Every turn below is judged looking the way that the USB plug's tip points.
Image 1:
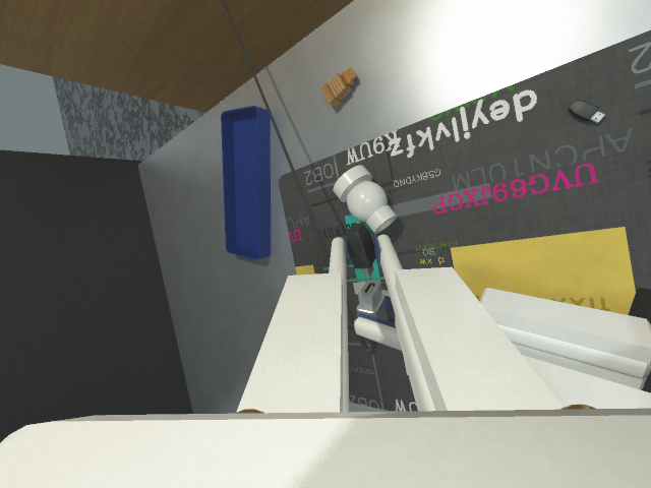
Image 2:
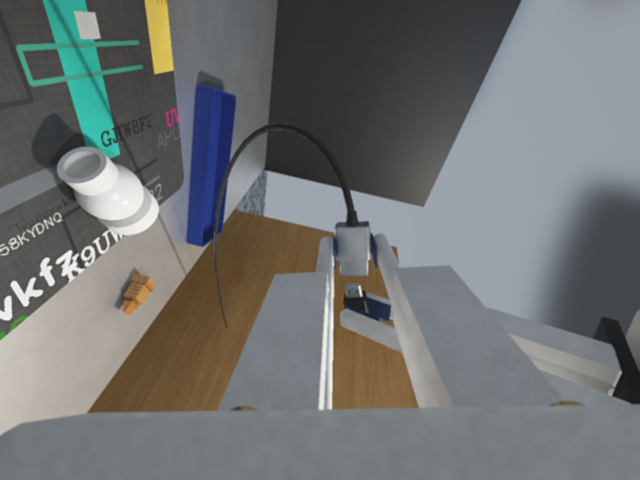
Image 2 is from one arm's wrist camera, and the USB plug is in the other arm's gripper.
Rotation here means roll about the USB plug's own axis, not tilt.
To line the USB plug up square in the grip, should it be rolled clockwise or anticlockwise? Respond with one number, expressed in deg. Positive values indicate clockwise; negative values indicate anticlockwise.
-24
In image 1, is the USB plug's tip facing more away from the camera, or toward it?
away
